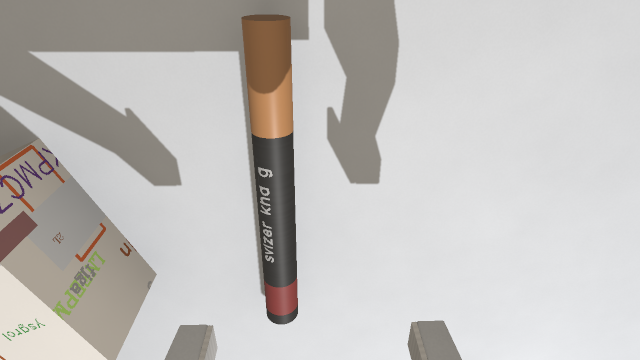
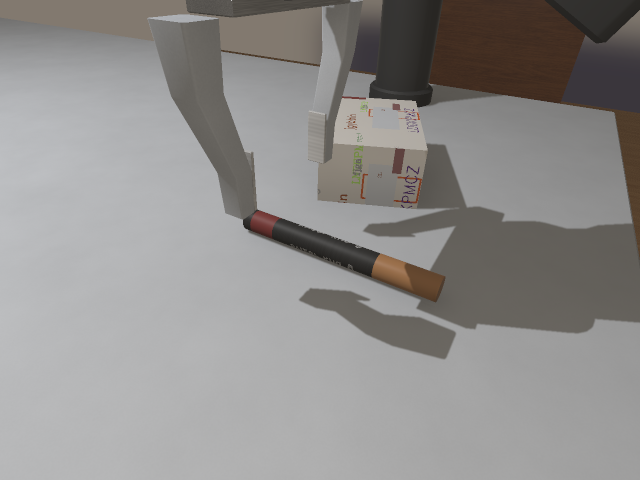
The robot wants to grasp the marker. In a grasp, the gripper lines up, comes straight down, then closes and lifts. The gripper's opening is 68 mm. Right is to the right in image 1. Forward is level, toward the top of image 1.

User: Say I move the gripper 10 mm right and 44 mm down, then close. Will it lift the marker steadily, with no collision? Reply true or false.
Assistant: false

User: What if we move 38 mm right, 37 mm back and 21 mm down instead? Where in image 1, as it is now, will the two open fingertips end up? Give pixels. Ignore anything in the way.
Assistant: (323, 350) and (474, 347)

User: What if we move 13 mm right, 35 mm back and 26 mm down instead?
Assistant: (267, 338) and (416, 336)

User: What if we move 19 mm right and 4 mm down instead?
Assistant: (270, 326) and (458, 323)
